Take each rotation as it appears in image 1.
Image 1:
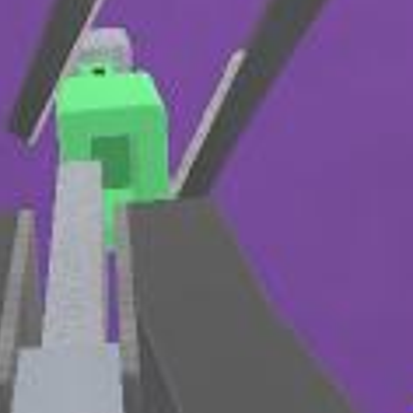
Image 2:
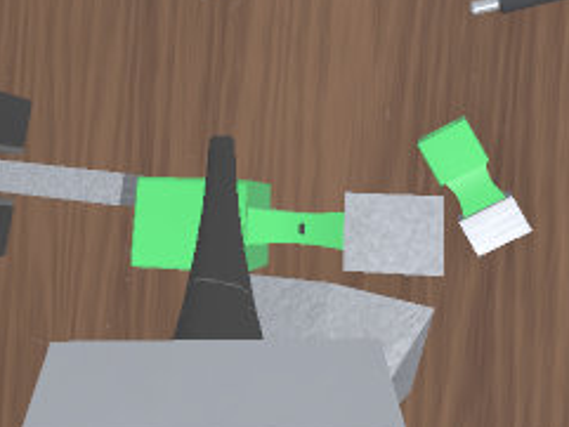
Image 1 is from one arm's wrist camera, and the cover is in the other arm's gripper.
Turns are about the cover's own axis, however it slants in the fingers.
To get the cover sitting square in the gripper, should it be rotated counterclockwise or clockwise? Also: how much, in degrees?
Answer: 30 deg clockwise
